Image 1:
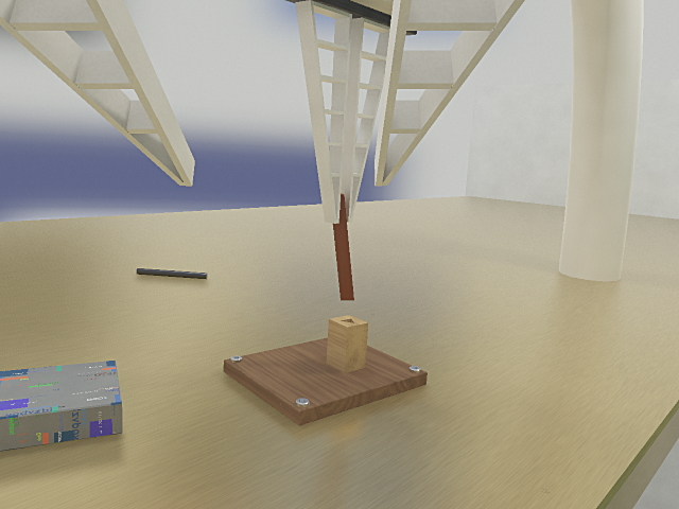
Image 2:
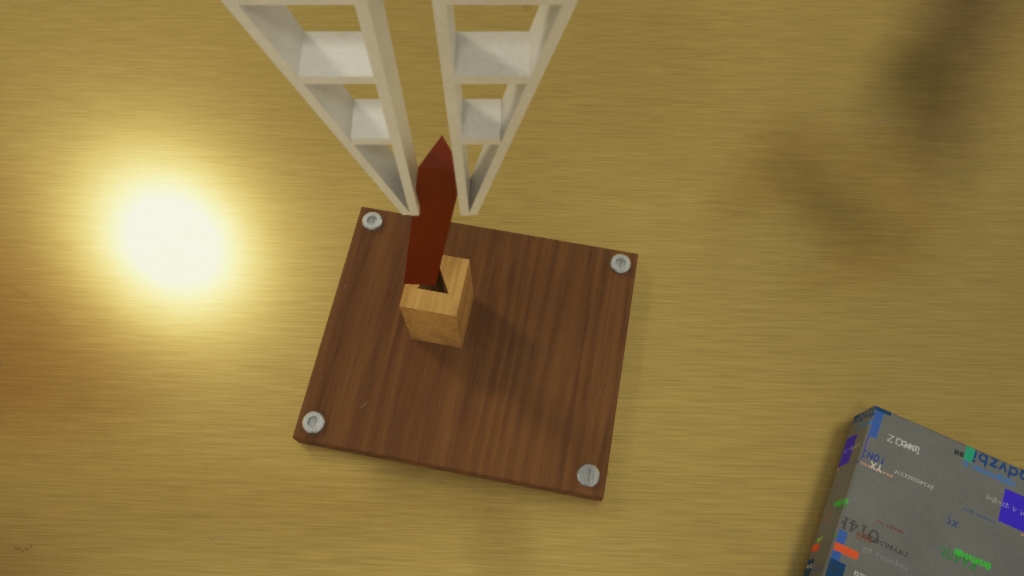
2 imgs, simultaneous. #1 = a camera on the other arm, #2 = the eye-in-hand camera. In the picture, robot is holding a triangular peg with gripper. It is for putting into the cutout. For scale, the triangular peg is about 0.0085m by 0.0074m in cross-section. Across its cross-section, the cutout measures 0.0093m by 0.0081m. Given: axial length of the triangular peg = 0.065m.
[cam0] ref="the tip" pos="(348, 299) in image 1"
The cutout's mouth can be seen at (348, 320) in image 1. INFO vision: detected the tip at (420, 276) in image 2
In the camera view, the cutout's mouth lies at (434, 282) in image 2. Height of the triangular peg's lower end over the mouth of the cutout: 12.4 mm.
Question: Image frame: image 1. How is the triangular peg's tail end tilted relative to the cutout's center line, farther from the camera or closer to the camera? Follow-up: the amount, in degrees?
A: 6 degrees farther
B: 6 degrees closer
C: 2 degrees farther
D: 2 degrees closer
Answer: B
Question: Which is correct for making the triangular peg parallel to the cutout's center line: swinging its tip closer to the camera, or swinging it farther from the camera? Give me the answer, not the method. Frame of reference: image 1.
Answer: Closer
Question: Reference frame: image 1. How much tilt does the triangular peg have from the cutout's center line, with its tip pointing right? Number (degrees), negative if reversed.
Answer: 8
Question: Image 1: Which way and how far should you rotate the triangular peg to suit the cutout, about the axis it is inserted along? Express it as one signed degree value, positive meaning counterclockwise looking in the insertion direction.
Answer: -11°
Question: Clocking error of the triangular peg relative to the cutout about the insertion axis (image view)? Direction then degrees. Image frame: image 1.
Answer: CCW 11 deg
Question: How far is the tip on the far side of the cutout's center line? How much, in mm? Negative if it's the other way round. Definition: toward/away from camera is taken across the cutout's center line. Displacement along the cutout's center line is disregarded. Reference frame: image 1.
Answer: 4.3
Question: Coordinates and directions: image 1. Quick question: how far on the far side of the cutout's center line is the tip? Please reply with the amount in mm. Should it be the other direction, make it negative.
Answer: 4.3
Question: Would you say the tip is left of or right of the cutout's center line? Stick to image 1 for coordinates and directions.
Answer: Left
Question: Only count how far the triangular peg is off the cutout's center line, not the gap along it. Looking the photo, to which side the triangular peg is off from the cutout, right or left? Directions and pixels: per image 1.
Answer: Left
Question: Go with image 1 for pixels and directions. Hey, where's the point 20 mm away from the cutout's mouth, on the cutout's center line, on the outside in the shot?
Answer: (350, 288)
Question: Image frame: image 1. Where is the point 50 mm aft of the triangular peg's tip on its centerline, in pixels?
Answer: (340, 219)
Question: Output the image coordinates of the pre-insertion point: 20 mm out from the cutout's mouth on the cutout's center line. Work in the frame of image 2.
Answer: (427, 252)
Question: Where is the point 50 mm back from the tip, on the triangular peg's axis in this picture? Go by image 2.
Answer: (434, 193)
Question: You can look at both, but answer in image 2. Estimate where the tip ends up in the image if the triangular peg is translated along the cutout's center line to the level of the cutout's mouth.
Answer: (424, 293)
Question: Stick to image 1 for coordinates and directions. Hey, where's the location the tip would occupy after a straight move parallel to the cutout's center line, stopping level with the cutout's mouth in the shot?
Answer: (346, 318)
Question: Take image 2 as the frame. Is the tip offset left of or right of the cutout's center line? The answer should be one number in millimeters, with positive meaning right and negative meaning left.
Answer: -3.6
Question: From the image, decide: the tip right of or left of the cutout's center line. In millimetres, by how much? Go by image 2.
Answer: Left, 3.6 mm
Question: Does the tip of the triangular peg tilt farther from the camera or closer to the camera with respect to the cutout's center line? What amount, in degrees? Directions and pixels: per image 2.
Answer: Farther, 6 degrees
